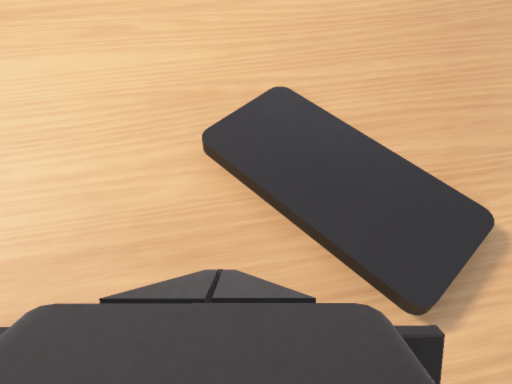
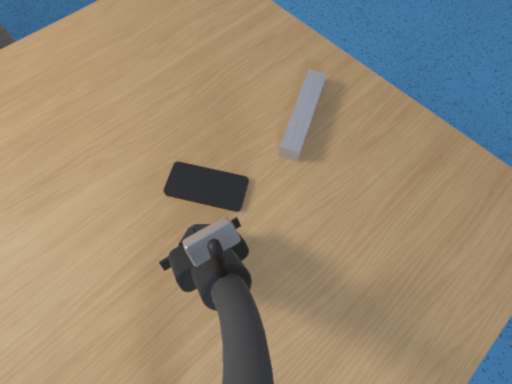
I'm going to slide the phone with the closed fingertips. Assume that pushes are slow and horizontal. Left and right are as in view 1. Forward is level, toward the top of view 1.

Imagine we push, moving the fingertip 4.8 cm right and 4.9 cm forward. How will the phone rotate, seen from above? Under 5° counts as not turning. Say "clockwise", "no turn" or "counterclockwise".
no turn
